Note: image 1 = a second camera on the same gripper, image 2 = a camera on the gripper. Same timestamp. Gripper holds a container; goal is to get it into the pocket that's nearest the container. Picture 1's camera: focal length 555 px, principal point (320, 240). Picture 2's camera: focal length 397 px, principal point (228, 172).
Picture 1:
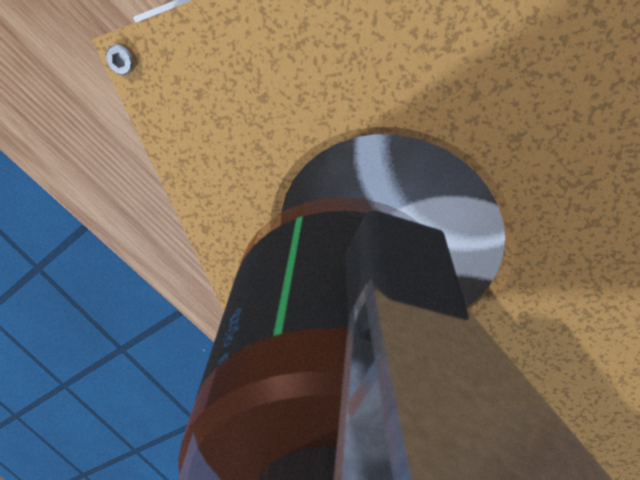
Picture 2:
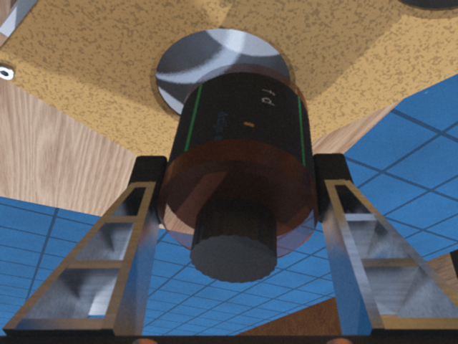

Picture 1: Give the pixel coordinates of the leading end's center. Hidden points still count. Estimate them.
(344, 286)
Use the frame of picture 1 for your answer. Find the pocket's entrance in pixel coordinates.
(386, 244)
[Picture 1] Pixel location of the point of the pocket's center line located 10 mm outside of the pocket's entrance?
(379, 269)
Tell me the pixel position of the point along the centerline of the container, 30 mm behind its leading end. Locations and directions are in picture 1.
(339, 392)
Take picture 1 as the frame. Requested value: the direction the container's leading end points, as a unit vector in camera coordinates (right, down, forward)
[0.06, -0.53, 0.85]
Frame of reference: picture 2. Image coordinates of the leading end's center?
(245, 115)
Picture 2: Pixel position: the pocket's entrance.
(222, 88)
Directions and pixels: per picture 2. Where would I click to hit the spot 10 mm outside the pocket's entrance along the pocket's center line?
(221, 108)
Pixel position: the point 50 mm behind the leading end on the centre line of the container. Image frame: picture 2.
(236, 225)
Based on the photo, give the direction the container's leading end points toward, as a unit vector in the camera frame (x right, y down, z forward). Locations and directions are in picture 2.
[0.08, -0.71, 0.70]
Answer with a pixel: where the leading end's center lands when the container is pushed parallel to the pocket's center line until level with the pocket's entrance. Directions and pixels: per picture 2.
(245, 97)
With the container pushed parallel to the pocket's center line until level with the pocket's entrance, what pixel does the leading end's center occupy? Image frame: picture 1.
(352, 263)
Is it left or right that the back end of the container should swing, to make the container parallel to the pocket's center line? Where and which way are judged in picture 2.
Right
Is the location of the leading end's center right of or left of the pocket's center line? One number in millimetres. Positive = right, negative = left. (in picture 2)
9
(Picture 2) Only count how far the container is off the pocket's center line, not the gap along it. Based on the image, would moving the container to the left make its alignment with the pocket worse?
No
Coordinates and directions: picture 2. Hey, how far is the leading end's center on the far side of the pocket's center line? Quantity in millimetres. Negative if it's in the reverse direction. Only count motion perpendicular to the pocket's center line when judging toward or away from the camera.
4
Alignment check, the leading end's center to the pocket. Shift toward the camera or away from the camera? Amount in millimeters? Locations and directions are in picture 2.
Toward, 4 mm
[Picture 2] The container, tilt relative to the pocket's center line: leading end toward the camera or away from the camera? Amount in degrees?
Away, 10°
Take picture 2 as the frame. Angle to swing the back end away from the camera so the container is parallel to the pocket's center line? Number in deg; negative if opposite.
10
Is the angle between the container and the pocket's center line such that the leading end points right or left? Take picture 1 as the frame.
Left
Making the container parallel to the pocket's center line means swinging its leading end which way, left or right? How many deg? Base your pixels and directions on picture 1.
Right, 11°
